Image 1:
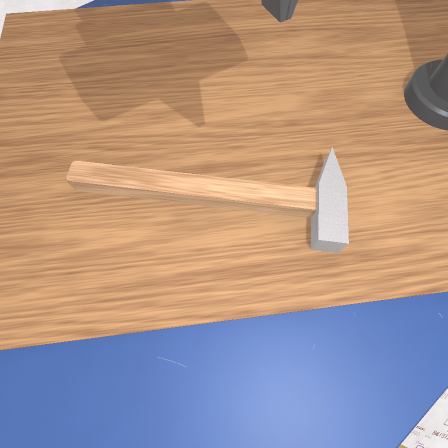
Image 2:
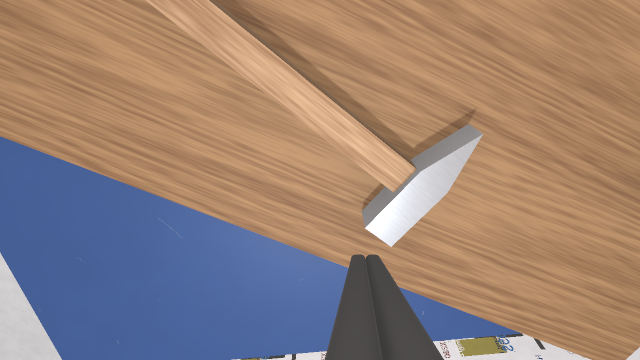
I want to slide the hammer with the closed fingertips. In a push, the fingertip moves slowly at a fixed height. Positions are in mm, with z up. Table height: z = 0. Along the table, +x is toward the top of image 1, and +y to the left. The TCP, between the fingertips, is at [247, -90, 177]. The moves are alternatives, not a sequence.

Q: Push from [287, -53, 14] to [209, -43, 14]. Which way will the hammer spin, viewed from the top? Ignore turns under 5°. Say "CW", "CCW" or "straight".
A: CCW

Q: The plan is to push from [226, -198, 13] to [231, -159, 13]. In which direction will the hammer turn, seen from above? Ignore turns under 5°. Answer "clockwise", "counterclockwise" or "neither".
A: neither

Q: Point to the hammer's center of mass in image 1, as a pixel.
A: [309, 204]

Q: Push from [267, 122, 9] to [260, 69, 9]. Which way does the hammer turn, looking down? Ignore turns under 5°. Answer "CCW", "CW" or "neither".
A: neither

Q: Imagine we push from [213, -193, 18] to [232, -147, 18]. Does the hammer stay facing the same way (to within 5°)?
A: Yes

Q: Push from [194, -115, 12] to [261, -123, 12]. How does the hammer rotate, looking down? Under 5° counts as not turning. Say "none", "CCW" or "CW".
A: CW

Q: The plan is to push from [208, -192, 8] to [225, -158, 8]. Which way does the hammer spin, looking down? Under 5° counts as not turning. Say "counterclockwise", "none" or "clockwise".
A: none

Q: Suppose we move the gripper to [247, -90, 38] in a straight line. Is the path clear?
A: Yes.

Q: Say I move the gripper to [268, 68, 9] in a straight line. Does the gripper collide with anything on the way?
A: Yes.

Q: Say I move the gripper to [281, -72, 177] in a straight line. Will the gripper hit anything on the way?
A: No.
